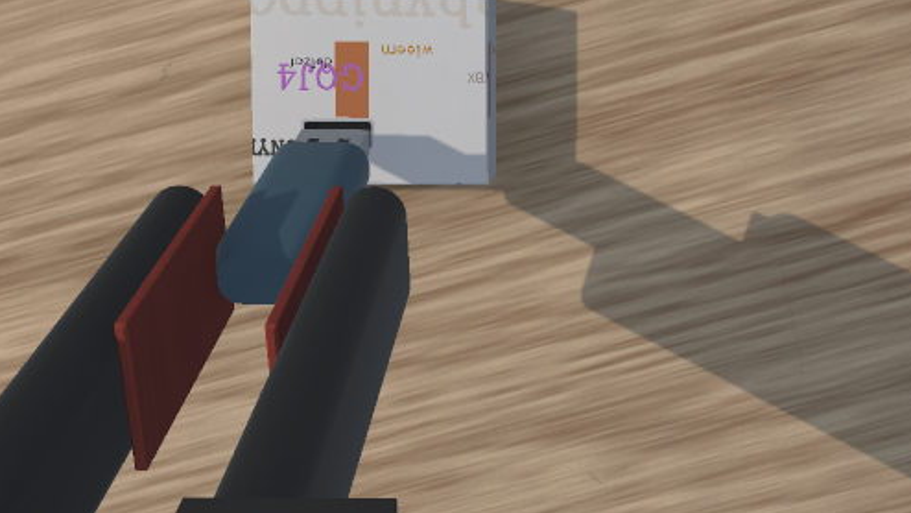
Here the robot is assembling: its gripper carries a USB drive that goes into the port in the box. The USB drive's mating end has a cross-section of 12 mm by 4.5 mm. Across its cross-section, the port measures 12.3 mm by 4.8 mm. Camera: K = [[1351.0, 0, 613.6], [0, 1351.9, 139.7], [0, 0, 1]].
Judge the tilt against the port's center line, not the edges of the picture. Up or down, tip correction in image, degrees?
Down 17°
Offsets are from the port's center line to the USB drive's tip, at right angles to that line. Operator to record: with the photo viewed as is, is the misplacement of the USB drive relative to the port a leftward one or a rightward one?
Rightward
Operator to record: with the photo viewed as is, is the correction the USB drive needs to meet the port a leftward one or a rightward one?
Leftward
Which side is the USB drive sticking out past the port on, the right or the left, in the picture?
right
